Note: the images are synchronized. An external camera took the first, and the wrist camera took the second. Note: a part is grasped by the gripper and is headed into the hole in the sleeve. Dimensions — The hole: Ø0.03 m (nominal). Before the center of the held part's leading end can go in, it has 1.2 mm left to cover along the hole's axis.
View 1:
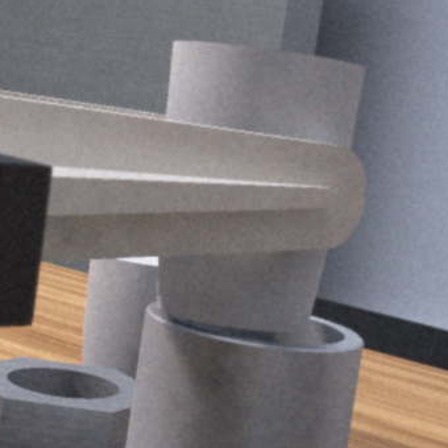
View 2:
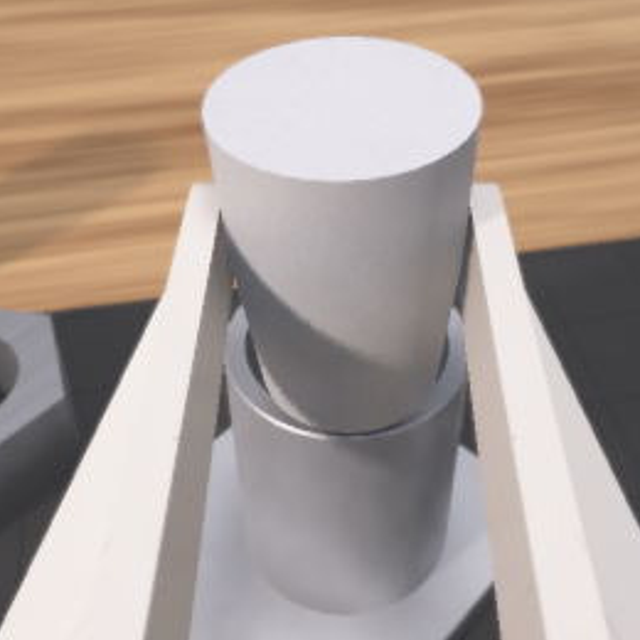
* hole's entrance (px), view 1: (254, 322)
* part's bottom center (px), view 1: (232, 316)
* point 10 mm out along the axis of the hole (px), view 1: (263, 262)
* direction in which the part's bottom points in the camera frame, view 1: [-0.14, 0.99, 0.02]
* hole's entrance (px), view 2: (347, 339)
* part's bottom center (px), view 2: (350, 364)
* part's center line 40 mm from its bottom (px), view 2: (342, 120)
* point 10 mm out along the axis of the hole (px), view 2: (347, 290)
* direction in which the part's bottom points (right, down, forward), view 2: [0.01, 0.77, 0.63]
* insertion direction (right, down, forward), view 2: [-0.02, 0.76, 0.65]
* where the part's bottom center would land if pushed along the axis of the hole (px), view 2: (350, 370)
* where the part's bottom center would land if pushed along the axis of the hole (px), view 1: (231, 323)
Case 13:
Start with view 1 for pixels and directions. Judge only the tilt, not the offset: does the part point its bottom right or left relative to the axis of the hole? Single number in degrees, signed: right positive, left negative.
0
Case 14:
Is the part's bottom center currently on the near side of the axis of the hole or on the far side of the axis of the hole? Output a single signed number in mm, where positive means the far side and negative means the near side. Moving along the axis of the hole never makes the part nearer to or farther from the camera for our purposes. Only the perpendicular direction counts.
-4.6
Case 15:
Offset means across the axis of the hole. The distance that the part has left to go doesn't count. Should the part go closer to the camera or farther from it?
Farther
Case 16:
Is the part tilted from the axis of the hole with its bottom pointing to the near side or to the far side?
near side
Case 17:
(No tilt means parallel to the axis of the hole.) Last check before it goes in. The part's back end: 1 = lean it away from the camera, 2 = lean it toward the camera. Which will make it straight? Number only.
2
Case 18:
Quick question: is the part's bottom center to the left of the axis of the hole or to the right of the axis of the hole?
left
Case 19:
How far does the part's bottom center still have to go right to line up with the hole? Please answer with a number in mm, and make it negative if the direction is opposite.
3.8
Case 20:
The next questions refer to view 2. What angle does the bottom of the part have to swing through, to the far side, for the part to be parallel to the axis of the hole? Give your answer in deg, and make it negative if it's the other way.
1
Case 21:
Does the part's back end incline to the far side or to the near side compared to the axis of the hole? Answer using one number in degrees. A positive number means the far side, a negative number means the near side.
1
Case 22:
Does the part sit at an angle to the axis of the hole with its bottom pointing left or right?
right
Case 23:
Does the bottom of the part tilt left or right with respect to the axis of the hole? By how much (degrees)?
right, 2°
